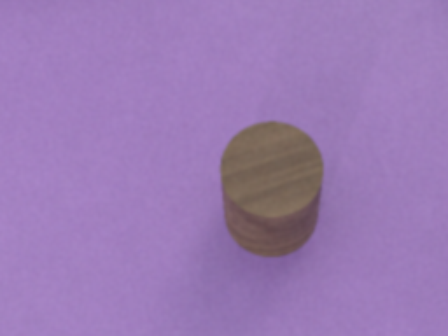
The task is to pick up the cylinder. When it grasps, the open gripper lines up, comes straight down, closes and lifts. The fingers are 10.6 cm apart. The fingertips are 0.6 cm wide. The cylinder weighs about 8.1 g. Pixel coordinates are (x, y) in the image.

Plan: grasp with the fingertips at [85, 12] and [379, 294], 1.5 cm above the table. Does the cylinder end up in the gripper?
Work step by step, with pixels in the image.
Way in: clear.
The fingers overlap it by 1.5 cm from their tips.
Width at the pads: 2.3 cm
Once gripped, the pads press on it head-on.
Weight: about 8.1 g
Center of mass: [271, 191], 0.0 cm horizontally from the middle of where it's gripped
The pads can hold that.
Answer: Yes
